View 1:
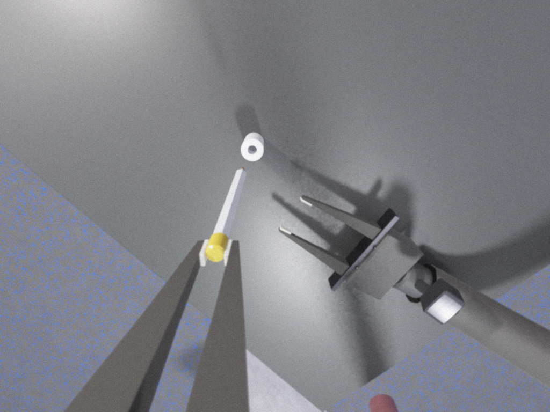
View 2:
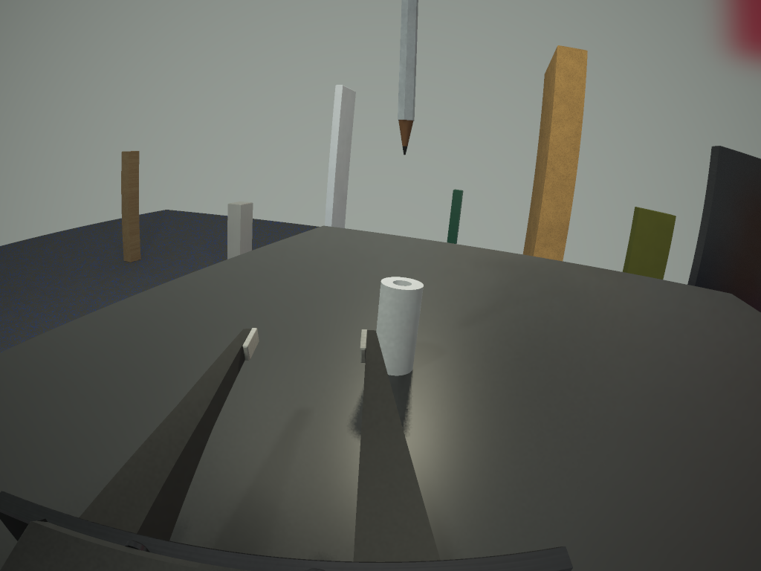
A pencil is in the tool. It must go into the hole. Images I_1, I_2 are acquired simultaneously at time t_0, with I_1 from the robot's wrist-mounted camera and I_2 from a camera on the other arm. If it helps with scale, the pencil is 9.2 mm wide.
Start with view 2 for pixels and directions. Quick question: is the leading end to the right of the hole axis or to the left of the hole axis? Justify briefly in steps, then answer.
Leading end at (404, 154), hole at (402, 283)
Gap along the axis ≈ 69.0 mm
Pushed straight in, it lands at (392, 281)
Its miss has a component of 10.3 px to the left
Scale that way ≈ 1.82 px/mm
Offset = 10.3 / 1.82 = 5.7 mm
So: left
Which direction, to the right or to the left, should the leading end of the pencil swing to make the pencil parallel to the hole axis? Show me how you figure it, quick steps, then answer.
Leading end at (404, 154)
50 mm back along its center line: (408, 62)
If it were straight, that would be at (413, 62)
The difference has a component of 5.2 px to the left
At about 1.92 px/mm, that's 5.2 / 1.92 = 2.7 mm
Its back end leans asin(2.7 / 50) = 3° that way, so its leading end points to the right
So: left
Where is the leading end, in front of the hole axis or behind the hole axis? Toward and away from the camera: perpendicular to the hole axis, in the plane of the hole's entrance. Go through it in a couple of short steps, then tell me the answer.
Leading end at (404, 154), hole at (402, 283)
Gap along the axis ≈ 69.0 mm
Pushed straight in, it lands at (392, 281)
Its miss has a component of 1.0 px away from the viewer
Scale that way ≈ 0.51 px/mm
Offset = 1.0 / 0.51 = 2.0 mm
So: behind
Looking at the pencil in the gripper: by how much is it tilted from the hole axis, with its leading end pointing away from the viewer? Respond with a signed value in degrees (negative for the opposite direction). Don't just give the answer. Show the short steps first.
If it were straight, the pencil would be seen about 91° from end-on
It's seen about 90° from end-on
Its back end leans 91 - 90 = 1° toward the viewer, so its leading end points away from the viewer
So: 1
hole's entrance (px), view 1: (252, 150)
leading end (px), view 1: (243, 167)
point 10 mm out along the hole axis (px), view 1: (251, 151)
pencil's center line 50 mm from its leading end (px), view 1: (236, 186)
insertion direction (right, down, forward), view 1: [-0.02, -0.34, 0.94]
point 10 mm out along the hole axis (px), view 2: (404, 265)
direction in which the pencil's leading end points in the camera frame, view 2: [-0.03, 0.95, 0.30]
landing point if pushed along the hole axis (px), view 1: (247, 153)
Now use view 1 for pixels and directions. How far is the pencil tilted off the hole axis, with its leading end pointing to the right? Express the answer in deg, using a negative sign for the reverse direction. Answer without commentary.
1
